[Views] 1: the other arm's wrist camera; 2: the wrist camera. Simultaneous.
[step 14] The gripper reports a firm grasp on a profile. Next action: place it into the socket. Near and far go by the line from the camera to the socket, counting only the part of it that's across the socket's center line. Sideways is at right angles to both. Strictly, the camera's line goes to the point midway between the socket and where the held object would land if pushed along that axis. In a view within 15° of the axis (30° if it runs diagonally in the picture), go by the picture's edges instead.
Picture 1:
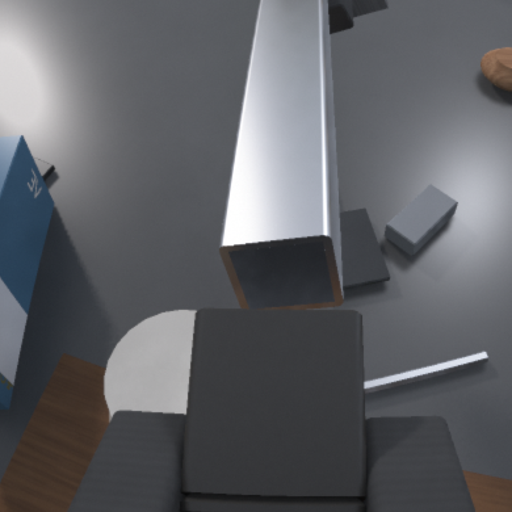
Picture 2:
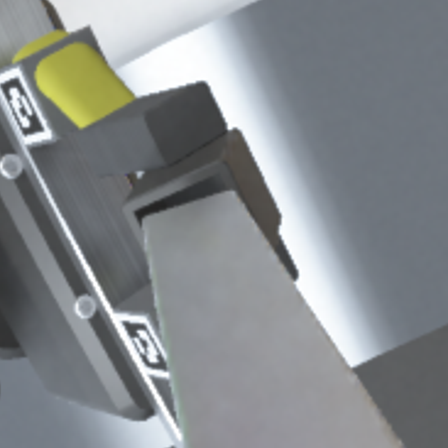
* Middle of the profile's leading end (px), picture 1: [283, 277]
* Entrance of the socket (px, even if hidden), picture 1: [280, 338]
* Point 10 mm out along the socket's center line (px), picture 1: [282, 269]
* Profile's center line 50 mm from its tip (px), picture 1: [292, 85]
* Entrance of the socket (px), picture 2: [196, 235]
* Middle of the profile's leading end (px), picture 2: [201, 250]
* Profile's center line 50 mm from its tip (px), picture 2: [242, 354]
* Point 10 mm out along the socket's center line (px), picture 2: [188, 255]
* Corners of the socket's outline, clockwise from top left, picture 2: [132, 211], [219, 172], [261, 258], [175, 295]
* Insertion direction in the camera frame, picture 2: [-0.05, -0.29, 0.95]
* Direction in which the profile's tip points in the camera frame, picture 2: [-0.27, -0.19, 0.94]
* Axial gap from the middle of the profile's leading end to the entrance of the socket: 9.9 mm
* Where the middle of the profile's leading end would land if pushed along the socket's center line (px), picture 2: [209, 229]
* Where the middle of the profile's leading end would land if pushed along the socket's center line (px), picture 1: [281, 345]

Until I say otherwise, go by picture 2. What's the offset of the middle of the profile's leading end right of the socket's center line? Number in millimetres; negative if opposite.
+1.6

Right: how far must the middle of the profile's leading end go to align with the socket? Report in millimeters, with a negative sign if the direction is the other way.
-1.6

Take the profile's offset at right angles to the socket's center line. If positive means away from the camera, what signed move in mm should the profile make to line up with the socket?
+1.6 mm

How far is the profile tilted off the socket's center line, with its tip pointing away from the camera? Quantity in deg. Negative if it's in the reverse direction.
+10

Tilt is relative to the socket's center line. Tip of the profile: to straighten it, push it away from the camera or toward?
Toward

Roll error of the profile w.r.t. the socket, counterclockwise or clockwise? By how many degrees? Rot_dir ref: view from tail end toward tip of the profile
Clockwise, 9°

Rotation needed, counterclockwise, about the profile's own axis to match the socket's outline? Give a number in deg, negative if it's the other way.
+9
